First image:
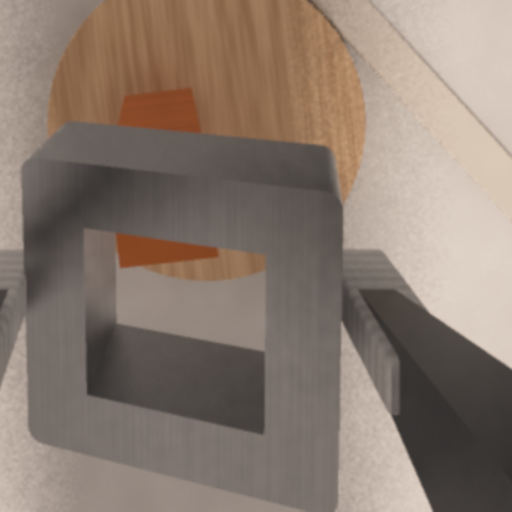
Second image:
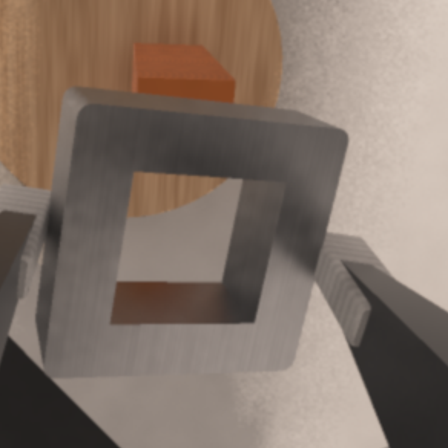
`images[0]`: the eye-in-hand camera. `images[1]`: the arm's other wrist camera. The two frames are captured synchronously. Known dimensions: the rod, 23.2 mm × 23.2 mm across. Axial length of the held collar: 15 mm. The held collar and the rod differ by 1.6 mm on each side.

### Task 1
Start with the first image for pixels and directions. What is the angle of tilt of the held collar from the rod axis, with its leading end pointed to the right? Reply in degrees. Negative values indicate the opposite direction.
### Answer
14
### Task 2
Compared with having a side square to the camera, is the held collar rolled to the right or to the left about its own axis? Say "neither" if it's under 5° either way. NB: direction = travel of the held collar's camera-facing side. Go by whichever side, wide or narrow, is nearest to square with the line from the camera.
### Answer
left
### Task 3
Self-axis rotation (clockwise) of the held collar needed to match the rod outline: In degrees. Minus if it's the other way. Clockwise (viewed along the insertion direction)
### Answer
-7
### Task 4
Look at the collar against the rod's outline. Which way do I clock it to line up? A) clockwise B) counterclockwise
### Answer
B
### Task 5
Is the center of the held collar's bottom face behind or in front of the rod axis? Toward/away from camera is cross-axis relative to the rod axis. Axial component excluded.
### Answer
in front
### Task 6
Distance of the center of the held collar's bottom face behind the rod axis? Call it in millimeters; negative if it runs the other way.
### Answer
-8.8
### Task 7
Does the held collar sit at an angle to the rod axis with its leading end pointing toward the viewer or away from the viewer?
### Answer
toward
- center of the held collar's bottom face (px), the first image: (189, 264)
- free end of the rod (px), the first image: (163, 213)
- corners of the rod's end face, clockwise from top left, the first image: (107, 170), (206, 158), (218, 257), (119, 268)
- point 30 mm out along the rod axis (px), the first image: (164, 297)
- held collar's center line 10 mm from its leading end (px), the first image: (178, 305)
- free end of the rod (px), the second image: (183, 126)
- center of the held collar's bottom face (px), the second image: (170, 218)
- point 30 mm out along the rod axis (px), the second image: (199, 168)
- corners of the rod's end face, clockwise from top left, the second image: (137, 77), (235, 80), (227, 172), (133, 169)
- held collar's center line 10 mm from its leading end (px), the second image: (188, 240)
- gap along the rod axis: 34.8 mm
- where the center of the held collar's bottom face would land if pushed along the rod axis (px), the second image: (159, 158)
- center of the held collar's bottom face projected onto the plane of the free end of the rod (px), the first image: (181, 175)
